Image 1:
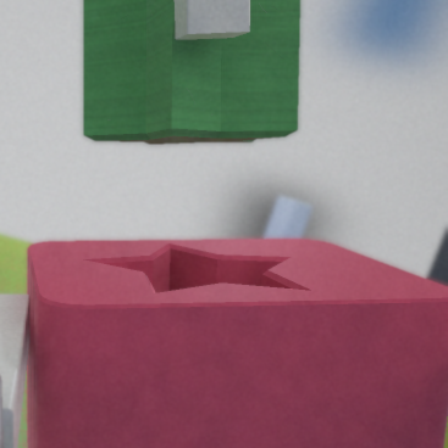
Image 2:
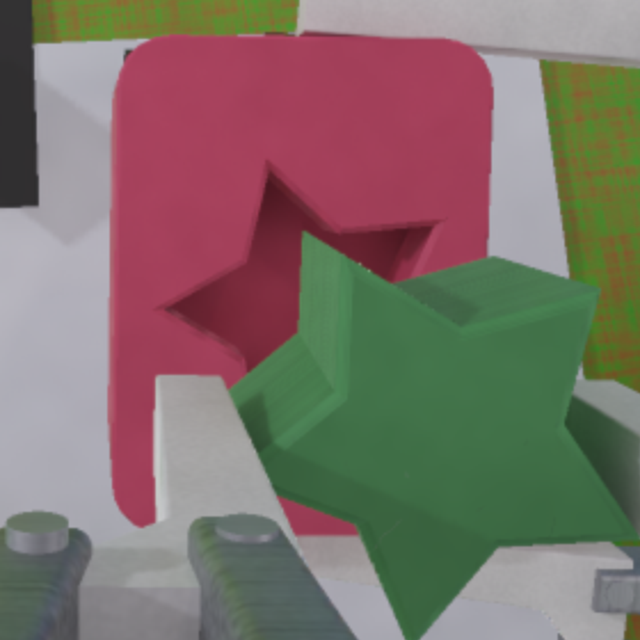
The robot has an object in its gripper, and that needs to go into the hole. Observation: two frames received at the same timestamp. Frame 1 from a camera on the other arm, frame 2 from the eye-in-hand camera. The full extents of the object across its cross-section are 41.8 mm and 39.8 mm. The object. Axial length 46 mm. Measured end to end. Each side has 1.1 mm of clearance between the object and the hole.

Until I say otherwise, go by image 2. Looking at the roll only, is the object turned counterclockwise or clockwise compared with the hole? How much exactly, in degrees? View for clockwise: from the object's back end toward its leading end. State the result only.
counterclockwise, 11 degrees

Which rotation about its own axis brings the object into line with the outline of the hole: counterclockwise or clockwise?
clockwise

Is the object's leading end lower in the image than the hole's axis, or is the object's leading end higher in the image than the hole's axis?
lower

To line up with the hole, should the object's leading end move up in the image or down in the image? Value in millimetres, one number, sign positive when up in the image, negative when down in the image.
4.6
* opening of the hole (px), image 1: (199,266)
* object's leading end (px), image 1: (189,141)
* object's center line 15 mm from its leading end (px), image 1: (190,67)
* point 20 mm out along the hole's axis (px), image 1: (203,175)
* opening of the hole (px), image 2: (312,312)
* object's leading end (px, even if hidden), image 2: (376,368)
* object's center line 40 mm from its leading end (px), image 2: (434,433)
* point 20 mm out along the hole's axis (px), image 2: (338,328)
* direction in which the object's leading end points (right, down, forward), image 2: [0.09, -0.07, 0.99]
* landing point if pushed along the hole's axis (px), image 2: (336,340)
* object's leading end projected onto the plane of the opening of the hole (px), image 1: (184,270)

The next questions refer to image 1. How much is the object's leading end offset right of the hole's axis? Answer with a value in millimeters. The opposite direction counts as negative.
-3.1
